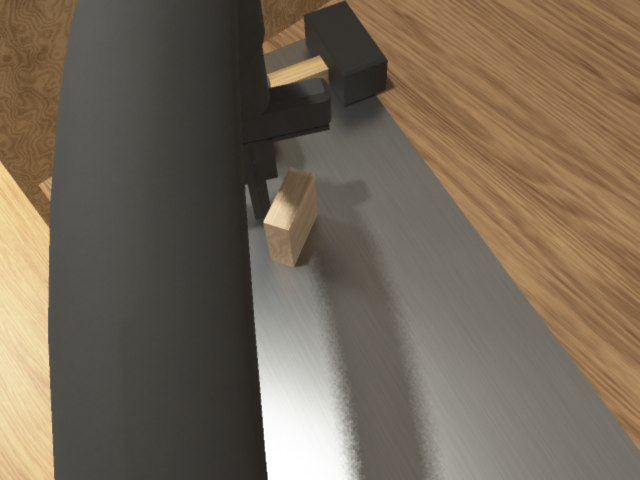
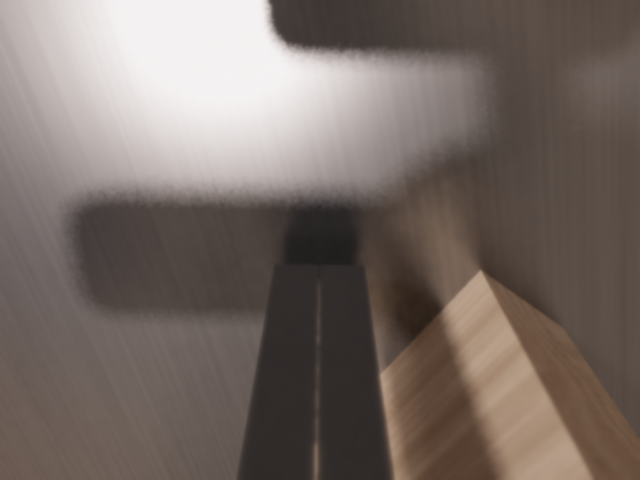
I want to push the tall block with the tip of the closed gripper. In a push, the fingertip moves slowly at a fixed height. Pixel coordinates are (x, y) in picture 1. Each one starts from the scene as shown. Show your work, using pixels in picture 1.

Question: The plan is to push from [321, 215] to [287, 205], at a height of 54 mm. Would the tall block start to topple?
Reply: Center of mass: [292, 218]
The push is 54 mm up, and the edge of the base is 12 mm past the center of mass.
Tipping takes table friction over about 0.2, and most tables have more.
Answer: Yes.

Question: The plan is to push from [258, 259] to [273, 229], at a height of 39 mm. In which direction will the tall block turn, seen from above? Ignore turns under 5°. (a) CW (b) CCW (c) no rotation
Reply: Center of mass: [292, 218]
Looking along the push, its line passes 10 mm left of the center of mass.
Pushing on the left turns it clockwise.
Answer: a
